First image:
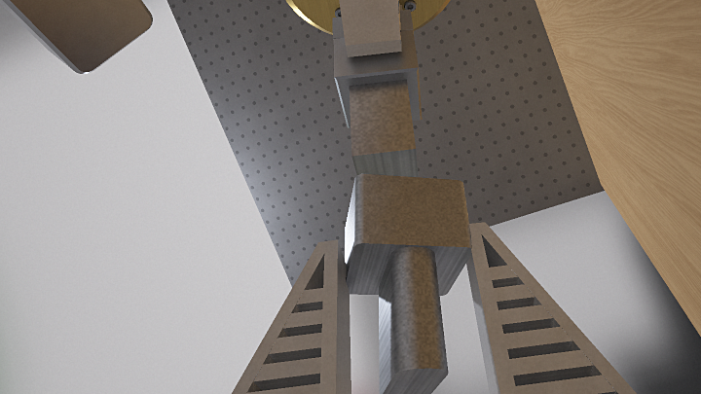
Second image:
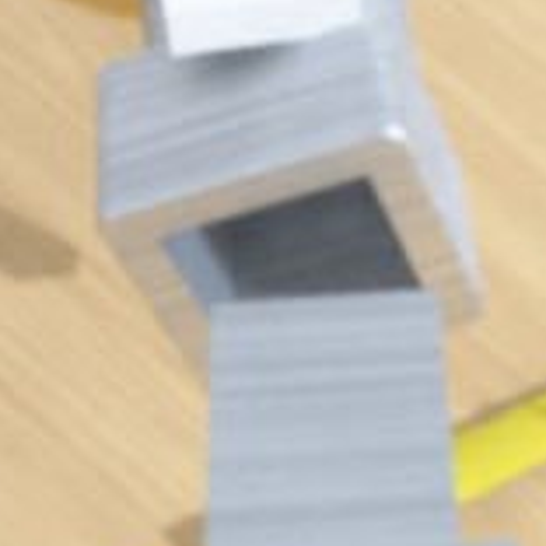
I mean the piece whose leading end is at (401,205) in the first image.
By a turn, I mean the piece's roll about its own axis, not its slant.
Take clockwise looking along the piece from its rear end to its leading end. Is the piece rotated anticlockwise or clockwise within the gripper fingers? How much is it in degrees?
Clockwise, 15°

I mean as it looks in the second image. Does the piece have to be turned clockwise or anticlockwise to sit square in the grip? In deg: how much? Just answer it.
Clockwise, 15°

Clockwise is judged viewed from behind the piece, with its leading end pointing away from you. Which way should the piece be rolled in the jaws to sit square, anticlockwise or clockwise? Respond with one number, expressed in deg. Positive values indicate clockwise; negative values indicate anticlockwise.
-15
